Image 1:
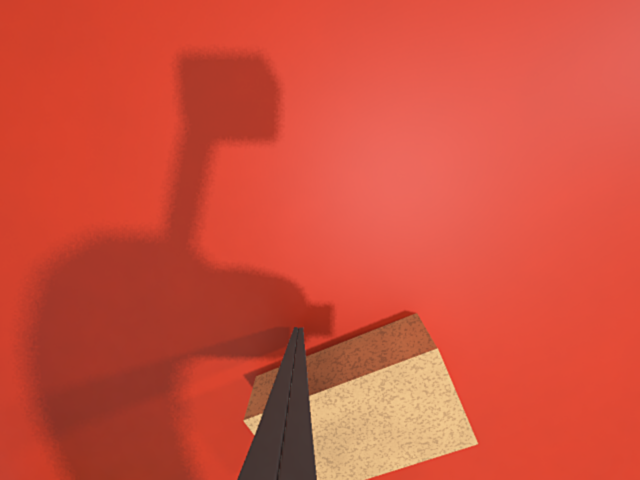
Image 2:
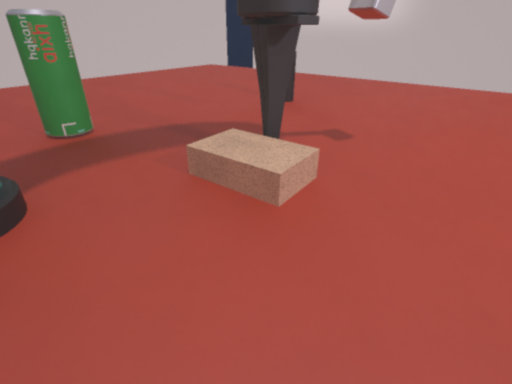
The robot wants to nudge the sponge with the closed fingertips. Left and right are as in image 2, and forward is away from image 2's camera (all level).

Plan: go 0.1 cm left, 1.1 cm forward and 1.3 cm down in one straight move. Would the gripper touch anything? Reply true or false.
true
